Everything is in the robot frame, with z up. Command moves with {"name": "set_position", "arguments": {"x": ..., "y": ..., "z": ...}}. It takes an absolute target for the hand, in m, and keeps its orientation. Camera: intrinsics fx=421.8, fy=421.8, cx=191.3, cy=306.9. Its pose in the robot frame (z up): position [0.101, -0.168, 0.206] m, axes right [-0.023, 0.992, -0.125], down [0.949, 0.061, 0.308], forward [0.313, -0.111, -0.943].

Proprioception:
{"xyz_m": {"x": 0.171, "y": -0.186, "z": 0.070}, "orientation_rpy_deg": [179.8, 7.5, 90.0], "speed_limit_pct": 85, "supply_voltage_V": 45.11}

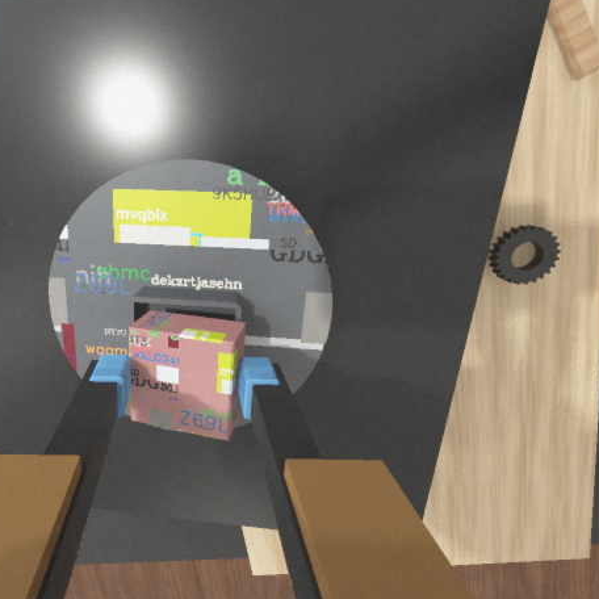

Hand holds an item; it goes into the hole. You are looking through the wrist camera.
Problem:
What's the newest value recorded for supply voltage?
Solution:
45.11 V
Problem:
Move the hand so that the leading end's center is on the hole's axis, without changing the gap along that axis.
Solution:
{"name": "set_position", "arguments": {"x": 0.169, "y": -0.192, "z": 0.070}}
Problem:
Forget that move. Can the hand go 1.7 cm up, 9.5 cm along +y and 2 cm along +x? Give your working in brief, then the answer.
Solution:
Now at {"x": 0.171, "y": -0.186, "z": 0.070}
Move by {"x": 0.020, "y": 0.095, "z": 0.017}
x: 0.171 + 0.020 = 0.191
y: -0.186 + 0.095 = -0.091
z: 0.070 + 0.017 = 0.087
Answer: {"name": "set_position", "arguments": {"x": 0.191, "y": -0.091, "z": 0.087}}
